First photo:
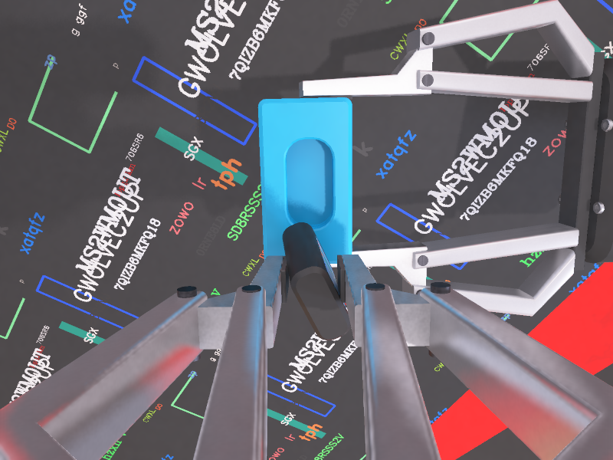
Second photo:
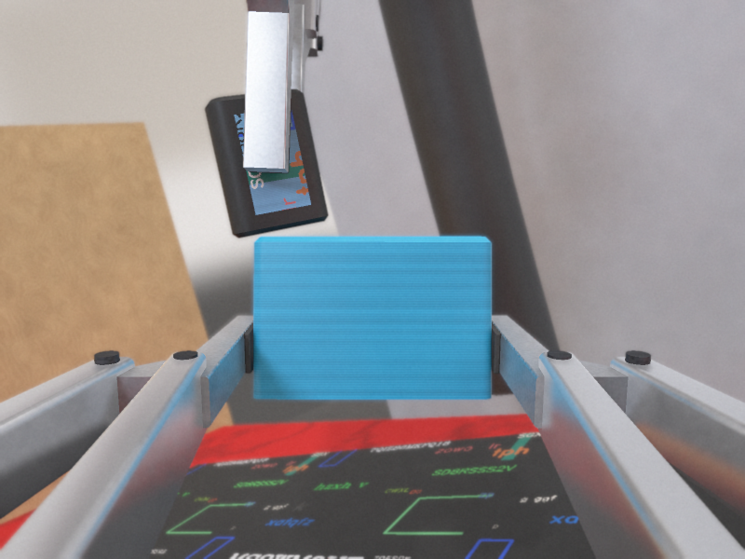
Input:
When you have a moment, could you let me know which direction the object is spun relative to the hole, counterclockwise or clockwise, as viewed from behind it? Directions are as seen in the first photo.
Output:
Counterclockwise

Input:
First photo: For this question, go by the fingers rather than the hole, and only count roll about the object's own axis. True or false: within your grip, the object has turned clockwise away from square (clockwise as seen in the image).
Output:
False

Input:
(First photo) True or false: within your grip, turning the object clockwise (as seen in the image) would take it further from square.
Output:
False

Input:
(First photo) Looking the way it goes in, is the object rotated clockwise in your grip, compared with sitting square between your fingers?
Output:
No

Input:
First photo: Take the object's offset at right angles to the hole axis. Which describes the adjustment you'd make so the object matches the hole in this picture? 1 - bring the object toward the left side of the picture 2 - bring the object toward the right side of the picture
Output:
2

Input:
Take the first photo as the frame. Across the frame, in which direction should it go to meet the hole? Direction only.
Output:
right

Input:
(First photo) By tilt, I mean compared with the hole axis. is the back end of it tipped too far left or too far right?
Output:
right

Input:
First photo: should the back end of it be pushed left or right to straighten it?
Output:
left

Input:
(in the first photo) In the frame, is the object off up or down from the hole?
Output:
down

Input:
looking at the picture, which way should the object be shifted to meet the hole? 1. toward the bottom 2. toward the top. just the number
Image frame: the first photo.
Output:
2

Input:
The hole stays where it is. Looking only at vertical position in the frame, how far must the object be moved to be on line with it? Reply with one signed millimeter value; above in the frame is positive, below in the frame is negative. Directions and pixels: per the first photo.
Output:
+23.9 mm

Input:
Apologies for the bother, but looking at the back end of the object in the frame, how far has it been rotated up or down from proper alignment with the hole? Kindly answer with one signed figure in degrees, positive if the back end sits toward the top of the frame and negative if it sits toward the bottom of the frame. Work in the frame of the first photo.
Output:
-11°
